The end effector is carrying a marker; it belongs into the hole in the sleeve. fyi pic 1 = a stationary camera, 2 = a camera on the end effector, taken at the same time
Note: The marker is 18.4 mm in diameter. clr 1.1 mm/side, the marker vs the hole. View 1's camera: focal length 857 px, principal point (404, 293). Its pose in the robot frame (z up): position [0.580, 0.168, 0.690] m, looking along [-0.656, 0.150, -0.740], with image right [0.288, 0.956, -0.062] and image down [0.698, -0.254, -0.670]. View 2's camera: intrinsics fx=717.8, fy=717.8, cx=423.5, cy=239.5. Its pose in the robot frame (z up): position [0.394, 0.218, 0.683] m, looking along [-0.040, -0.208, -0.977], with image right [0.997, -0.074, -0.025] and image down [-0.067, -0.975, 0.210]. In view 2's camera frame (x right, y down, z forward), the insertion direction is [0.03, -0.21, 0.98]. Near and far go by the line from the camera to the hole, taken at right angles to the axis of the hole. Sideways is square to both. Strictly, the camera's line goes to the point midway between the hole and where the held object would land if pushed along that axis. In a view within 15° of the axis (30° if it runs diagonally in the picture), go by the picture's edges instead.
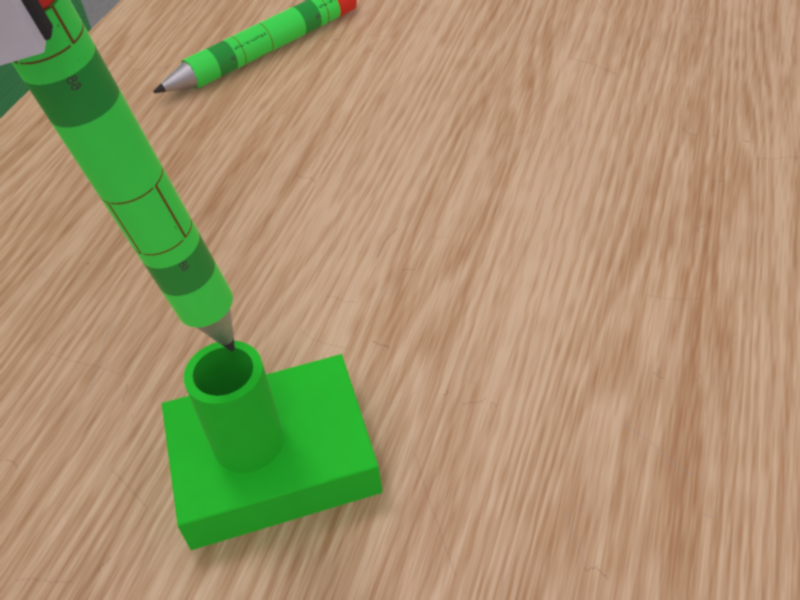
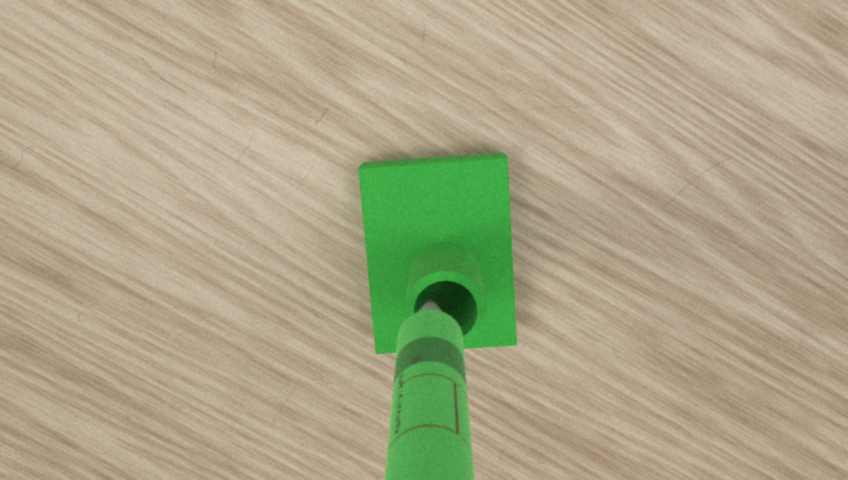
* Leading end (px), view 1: (232, 349)
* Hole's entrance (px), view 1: (223, 370)
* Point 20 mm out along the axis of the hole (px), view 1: (209, 333)
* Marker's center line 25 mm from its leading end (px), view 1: (205, 303)
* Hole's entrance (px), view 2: (445, 311)
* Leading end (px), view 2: (430, 301)
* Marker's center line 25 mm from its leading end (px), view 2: (430, 339)
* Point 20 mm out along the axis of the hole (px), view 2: (445, 332)
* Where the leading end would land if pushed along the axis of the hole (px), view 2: (430, 297)
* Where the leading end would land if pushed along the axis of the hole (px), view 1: (235, 357)
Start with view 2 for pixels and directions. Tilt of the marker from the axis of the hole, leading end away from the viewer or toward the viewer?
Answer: Toward
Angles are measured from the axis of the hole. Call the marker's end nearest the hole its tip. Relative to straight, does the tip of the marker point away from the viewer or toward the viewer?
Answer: toward
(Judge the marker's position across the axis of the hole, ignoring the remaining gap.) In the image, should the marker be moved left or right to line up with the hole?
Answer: Right
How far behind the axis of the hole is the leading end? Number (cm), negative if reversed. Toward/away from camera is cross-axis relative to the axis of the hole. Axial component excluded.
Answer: -0.45
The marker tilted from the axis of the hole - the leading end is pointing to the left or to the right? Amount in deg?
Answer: 1° left
